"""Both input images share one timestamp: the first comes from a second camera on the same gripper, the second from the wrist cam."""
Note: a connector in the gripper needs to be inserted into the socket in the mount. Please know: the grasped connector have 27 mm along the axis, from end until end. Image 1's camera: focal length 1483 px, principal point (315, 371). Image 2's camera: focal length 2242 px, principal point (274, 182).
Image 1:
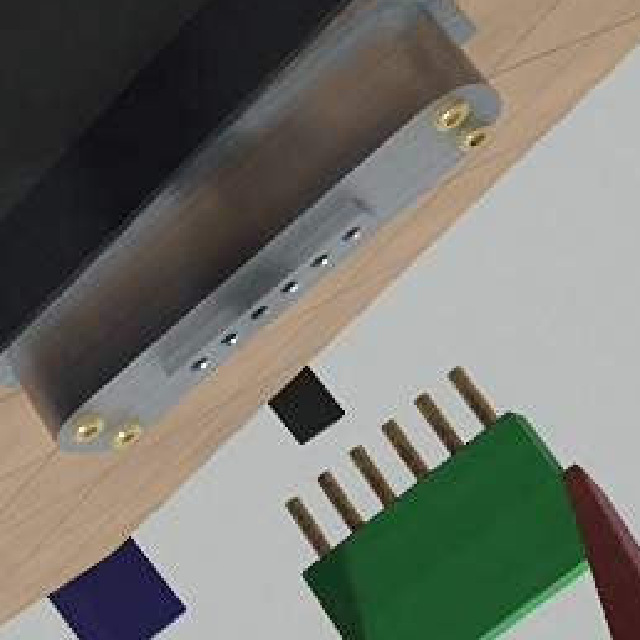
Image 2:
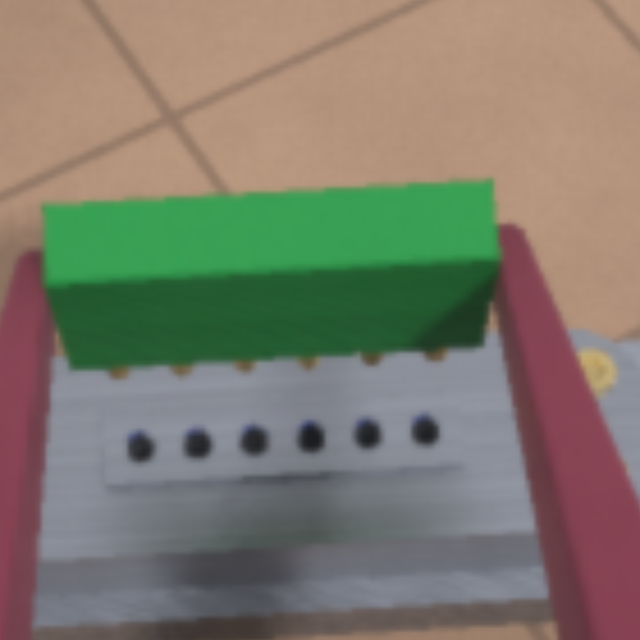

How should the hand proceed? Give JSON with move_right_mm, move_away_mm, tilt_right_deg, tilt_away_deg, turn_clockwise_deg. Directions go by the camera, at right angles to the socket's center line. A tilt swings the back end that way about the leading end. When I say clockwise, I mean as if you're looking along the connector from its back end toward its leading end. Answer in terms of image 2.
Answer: {"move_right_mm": 0.0, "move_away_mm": -0.1, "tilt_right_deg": 0, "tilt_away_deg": 0, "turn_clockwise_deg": 0}
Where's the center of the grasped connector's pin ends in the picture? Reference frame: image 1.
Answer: (371, 437)
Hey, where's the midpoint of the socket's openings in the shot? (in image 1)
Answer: (274, 301)
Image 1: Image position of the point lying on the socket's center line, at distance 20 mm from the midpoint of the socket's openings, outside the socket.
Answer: (364, 427)
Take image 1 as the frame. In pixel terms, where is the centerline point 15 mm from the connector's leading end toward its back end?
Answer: (442, 539)
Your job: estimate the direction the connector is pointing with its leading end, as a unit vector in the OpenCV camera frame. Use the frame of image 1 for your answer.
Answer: [-0.54, -0.78, 0.33]
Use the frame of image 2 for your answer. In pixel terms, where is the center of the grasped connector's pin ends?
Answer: (276, 359)
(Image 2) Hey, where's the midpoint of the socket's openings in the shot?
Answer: (282, 438)
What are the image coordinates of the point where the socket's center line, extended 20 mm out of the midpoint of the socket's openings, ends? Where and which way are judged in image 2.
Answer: (277, 365)
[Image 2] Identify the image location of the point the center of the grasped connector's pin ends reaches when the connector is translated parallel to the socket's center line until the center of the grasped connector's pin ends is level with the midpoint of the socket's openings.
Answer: (282, 438)
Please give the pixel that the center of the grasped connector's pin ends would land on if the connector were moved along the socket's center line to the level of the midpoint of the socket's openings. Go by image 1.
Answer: (275, 301)
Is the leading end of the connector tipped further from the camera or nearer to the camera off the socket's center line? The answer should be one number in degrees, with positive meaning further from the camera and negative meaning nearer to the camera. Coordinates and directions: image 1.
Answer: 0
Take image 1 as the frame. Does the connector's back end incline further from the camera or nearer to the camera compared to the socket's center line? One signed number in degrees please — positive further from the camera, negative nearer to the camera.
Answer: 0
